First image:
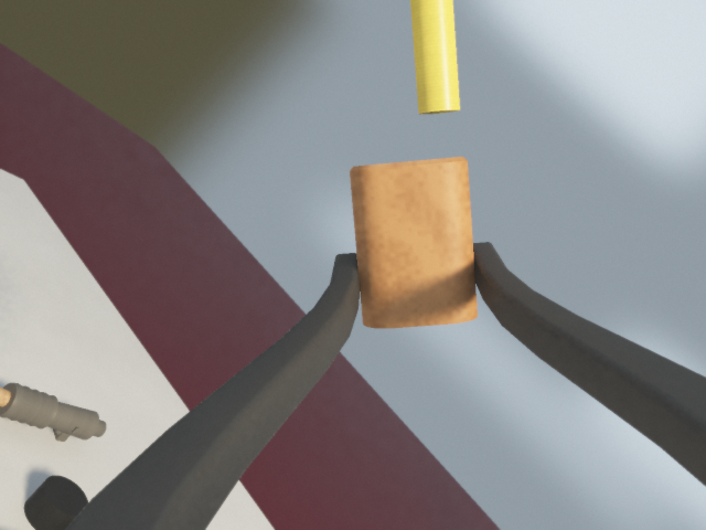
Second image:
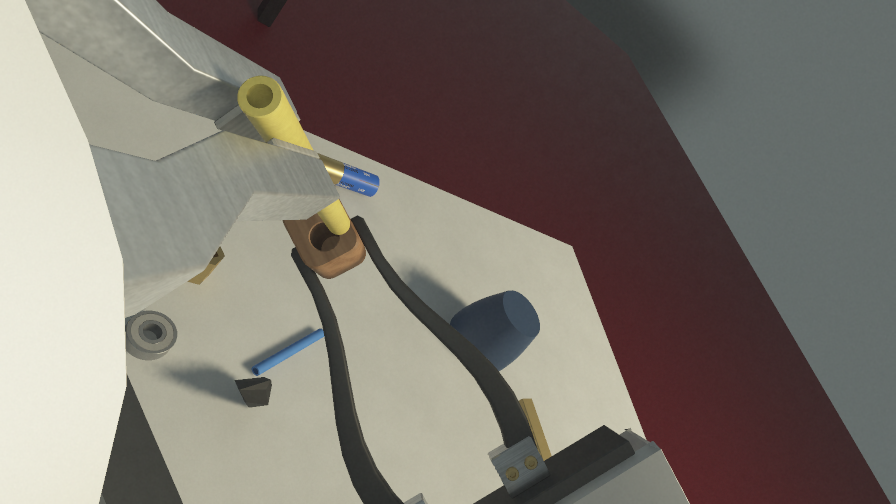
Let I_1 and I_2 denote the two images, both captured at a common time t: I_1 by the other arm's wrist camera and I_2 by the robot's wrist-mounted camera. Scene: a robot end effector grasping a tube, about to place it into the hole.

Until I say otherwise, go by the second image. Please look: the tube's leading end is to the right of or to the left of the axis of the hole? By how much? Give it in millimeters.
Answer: 5.8 mm right

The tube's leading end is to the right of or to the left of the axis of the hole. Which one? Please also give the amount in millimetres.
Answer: 5.8 mm right

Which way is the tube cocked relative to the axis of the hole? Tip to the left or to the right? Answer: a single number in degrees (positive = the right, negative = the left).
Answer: 0

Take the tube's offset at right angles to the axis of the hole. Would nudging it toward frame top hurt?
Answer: Yes

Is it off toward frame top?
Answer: Yes

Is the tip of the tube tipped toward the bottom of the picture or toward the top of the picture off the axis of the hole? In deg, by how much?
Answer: 0°

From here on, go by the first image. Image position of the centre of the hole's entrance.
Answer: (406, 161)

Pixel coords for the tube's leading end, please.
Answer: (439, 112)

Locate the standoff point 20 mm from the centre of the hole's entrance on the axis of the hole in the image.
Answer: (397, 46)

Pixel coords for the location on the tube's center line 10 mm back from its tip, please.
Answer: (435, 53)

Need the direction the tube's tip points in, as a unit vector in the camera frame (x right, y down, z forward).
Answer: [0.09, 0.99, 0.13]

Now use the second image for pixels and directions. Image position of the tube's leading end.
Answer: (338, 223)

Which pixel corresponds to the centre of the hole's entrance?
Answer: (324, 236)

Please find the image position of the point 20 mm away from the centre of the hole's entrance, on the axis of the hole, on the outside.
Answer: (313, 223)

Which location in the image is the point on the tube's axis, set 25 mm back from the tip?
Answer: (326, 204)

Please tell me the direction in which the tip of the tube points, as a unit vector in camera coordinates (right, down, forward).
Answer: [-0.05, 0.17, 0.98]

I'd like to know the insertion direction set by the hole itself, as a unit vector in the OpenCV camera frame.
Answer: [-0.05, 0.17, 0.98]

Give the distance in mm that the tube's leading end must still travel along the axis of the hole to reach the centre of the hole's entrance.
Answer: 8.0 mm

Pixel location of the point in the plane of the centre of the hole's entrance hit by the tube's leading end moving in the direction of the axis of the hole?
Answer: (342, 229)

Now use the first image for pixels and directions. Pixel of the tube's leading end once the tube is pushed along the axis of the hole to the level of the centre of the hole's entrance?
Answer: (442, 158)

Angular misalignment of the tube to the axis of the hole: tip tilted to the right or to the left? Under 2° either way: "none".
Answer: none
